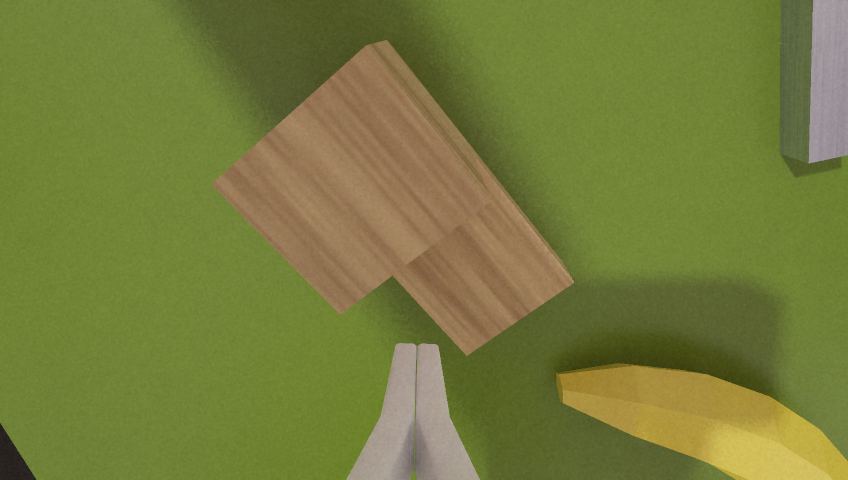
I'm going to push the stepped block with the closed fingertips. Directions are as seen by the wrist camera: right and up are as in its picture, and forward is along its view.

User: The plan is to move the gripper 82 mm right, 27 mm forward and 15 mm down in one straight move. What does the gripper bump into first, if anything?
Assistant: Nothing
